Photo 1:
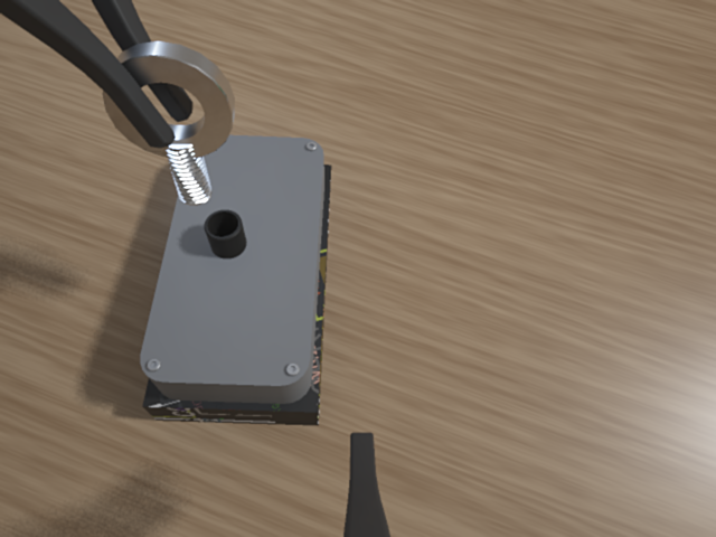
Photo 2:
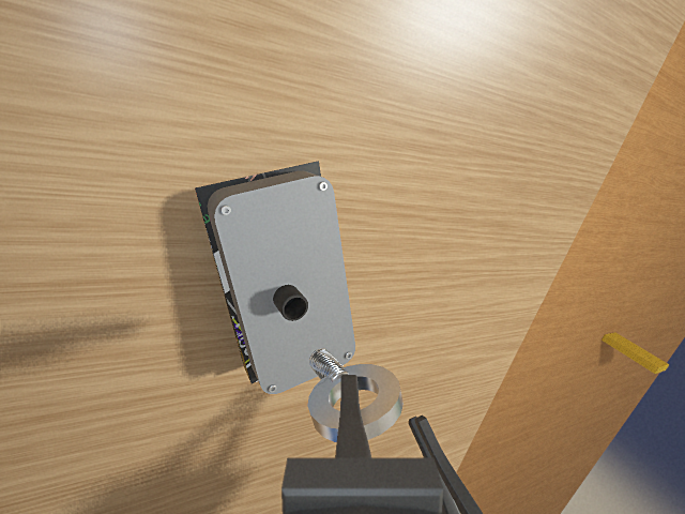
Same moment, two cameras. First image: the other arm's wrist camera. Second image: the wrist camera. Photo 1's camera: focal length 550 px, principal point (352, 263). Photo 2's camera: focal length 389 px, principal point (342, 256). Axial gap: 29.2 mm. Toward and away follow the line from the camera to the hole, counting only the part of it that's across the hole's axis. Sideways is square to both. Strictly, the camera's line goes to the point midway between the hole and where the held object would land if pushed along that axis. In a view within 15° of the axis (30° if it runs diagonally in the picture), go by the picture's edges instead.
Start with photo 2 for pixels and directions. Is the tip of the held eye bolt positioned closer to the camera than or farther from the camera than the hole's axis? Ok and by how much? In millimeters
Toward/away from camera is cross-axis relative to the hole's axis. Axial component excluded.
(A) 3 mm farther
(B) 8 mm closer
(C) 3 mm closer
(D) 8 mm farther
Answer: D

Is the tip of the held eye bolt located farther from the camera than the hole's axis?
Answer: Yes

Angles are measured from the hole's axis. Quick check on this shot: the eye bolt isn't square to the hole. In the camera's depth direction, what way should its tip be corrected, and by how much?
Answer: Toward the camera, 6°

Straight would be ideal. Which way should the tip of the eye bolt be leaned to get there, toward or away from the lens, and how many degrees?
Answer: Toward the lens, 6°
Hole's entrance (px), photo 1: (222, 224)
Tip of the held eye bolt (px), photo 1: (196, 194)
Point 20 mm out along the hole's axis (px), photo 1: (212, 189)
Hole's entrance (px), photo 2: (295, 308)
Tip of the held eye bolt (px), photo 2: (319, 358)
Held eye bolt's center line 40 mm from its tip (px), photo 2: (365, 412)
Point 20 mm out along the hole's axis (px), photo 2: (311, 328)
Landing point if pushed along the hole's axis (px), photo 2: (295, 326)
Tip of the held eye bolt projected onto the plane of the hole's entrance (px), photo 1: (213, 246)
